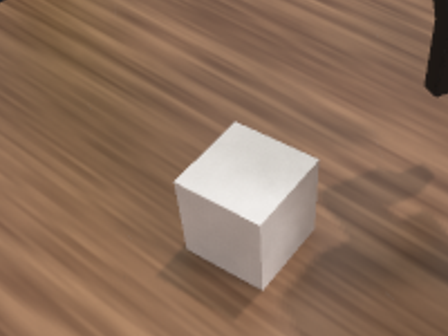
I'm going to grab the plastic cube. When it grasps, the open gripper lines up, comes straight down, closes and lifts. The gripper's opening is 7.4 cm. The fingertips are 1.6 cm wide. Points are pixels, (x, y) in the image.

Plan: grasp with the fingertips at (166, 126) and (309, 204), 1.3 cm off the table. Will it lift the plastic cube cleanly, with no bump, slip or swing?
No.
